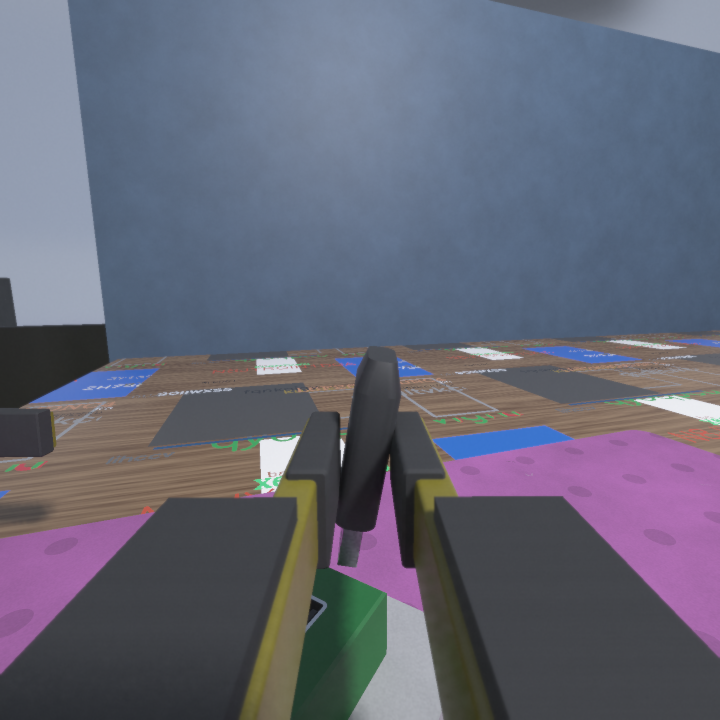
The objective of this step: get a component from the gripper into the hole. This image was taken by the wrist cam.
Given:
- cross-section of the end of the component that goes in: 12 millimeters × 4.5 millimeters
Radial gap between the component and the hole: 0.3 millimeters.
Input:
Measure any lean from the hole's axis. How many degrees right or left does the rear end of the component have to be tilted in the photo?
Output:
9° left.
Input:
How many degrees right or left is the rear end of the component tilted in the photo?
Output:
9° right.
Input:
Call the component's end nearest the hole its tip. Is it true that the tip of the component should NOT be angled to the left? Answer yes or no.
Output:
yes
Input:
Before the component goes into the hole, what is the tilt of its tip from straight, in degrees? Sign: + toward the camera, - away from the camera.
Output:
-7°
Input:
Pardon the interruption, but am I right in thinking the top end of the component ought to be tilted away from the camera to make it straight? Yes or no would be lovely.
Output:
Yes
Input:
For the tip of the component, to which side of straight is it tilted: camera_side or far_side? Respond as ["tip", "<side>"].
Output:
["tip", "far_side"]
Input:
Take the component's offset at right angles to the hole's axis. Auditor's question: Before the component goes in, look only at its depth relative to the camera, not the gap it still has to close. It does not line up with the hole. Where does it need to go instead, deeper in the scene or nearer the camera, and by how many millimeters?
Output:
Nearer the camera, 6.7 mm
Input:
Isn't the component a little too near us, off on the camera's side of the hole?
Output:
No
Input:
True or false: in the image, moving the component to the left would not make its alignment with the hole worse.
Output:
True
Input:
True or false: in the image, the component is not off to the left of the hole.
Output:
True
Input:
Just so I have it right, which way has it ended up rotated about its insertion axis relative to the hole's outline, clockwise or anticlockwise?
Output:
Anticlockwise
